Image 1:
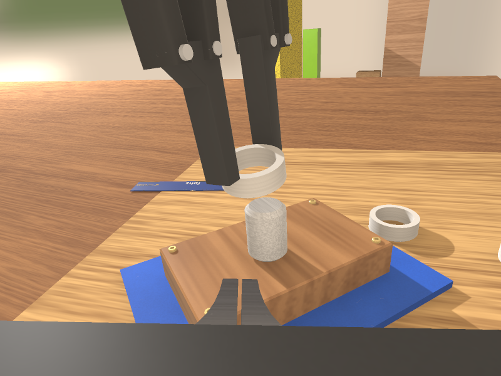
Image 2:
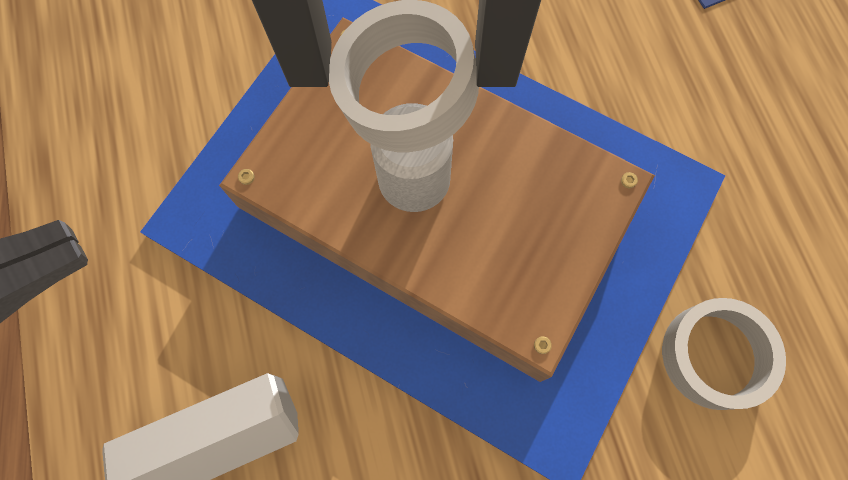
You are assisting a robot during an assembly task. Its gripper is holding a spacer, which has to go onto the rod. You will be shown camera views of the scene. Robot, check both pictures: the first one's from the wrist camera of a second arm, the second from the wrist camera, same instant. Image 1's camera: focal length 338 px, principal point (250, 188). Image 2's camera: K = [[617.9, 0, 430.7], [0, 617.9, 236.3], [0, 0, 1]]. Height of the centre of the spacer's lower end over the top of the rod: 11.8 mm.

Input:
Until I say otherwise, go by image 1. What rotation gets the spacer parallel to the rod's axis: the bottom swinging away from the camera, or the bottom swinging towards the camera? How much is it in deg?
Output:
Towards, 9 degrees
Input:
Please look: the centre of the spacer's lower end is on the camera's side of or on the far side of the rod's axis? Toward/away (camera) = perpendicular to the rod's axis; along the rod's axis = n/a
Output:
Far side
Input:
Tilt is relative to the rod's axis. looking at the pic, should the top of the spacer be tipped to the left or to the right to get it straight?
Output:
right
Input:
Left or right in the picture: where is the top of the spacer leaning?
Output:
Left
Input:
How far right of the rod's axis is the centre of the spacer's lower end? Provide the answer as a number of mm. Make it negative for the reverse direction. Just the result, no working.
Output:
-4.3
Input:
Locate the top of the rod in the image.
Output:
(265, 204)
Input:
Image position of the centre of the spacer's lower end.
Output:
(254, 179)
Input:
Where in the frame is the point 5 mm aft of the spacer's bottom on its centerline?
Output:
(252, 169)
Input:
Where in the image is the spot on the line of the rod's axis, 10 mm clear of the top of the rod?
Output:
(263, 184)
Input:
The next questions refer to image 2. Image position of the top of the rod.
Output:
(411, 136)
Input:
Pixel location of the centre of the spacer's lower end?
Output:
(410, 89)
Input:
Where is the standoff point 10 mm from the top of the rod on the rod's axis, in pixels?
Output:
(410, 114)
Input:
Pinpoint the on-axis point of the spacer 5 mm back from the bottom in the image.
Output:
(405, 76)
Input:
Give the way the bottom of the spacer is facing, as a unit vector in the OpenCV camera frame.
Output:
[0.18, 0.29, 0.94]
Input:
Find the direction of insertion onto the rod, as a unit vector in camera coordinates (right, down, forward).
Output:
[0.00, 0.30, 0.95]
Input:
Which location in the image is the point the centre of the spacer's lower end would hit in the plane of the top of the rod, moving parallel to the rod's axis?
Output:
(411, 116)
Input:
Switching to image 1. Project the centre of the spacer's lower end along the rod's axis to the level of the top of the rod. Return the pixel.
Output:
(255, 202)
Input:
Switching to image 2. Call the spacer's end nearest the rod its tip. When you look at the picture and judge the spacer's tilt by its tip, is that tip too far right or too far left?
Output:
The tip is too far right.
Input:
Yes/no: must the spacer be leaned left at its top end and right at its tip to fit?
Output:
no
